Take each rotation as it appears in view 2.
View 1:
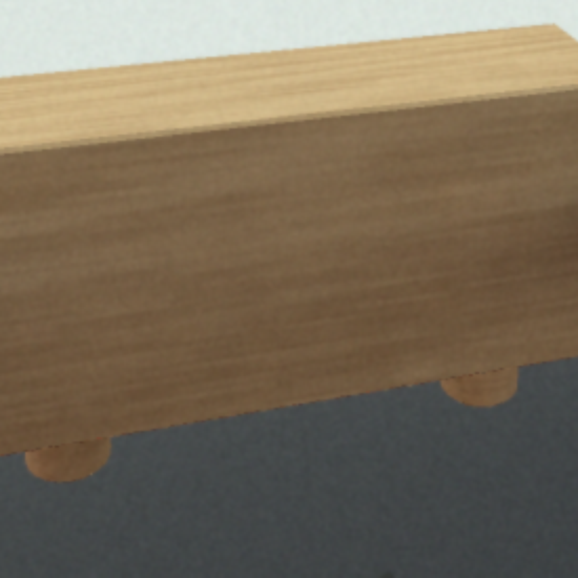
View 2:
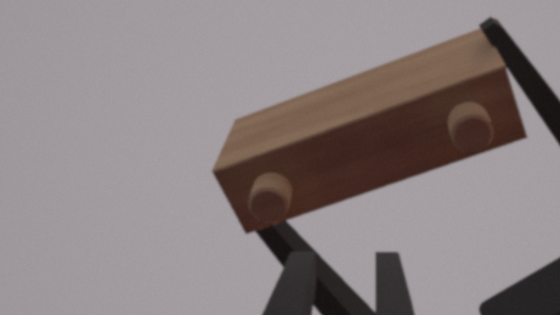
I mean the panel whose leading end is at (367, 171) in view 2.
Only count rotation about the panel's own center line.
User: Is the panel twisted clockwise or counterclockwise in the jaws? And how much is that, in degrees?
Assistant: Clockwise, 16°
